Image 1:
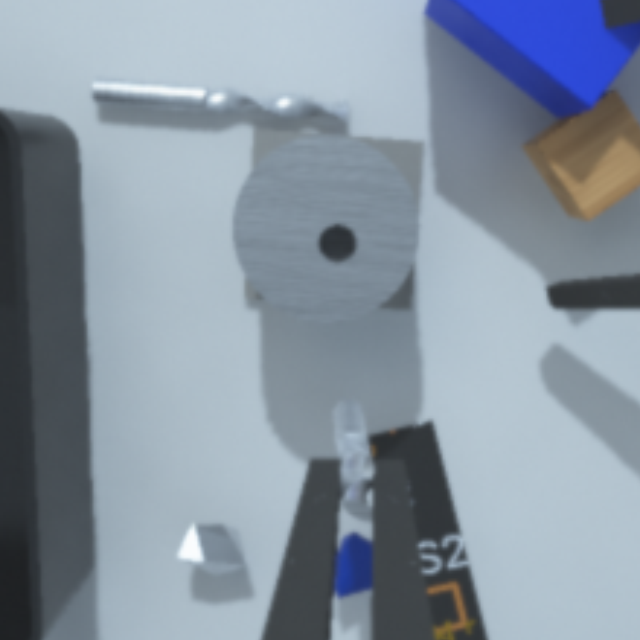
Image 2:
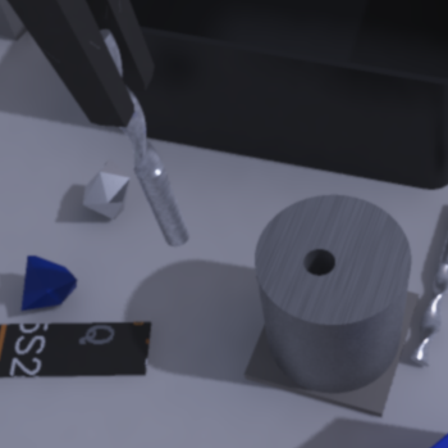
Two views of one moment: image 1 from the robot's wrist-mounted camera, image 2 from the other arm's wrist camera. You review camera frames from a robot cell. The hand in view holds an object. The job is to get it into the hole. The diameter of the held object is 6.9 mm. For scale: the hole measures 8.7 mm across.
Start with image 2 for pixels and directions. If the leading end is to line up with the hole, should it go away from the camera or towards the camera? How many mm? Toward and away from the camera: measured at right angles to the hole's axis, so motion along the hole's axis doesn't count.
Towards, 14.1 mm

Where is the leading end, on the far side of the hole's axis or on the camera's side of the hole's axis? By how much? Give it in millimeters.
Far side, 14.1 mm

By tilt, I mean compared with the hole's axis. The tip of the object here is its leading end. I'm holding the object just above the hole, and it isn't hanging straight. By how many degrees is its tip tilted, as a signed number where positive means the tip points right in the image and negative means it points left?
3°

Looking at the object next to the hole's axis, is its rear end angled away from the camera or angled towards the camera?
Towards

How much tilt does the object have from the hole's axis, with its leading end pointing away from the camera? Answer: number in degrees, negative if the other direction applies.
2
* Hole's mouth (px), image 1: (337, 243)
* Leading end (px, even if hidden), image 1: (348, 413)
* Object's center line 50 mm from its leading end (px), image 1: (356, 480)
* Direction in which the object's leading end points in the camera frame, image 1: [-0.05, -0.17, 0.98]
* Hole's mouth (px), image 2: (319, 262)
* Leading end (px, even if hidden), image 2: (177, 237)
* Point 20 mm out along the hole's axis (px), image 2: (317, 215)
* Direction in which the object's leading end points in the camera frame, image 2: [0.03, 0.41, 0.91]
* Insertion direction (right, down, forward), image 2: [-0.01, 0.45, 0.89]
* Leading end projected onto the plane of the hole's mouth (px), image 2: (179, 241)
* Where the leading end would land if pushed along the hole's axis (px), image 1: (348, 411)

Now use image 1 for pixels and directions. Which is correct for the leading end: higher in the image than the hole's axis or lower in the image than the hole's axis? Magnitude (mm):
Lower, 38.9 mm

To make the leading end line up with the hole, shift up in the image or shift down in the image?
Up
